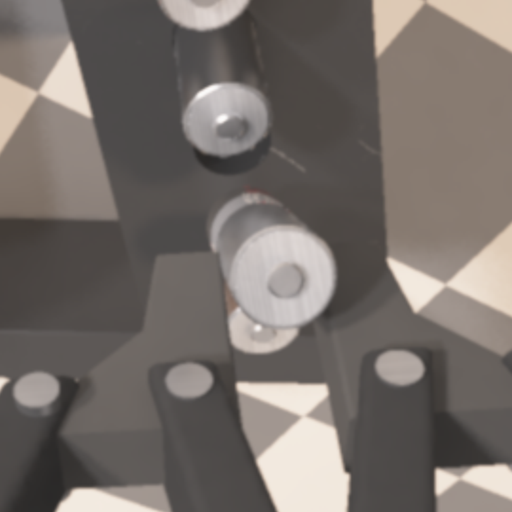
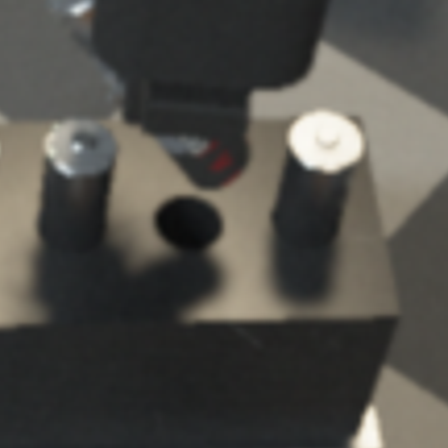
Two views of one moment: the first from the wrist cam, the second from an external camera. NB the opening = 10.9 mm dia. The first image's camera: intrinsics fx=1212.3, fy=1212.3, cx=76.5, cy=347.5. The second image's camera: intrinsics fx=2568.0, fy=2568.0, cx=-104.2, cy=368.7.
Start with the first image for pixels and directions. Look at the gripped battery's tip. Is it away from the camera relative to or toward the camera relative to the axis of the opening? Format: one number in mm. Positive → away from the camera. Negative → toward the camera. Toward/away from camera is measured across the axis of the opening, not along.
3.0
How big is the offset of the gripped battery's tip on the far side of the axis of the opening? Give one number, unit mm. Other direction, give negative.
3.0
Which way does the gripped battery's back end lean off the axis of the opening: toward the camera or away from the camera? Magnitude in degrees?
toward, 34°
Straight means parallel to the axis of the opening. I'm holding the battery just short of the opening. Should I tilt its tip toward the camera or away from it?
Toward the camera.
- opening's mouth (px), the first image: [232, 144]
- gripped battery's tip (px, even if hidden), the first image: [245, 226]
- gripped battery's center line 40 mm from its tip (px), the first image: [279, 272]
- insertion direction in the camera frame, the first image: [-0.01, -0.72, 0.69]
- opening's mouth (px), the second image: [188, 222]
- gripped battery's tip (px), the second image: [220, 163]
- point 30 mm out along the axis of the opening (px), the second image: [214, 93]
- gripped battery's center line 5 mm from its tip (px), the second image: [205, 144]
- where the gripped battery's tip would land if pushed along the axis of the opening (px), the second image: [208, 222]
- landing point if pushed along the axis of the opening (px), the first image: [235, 161]
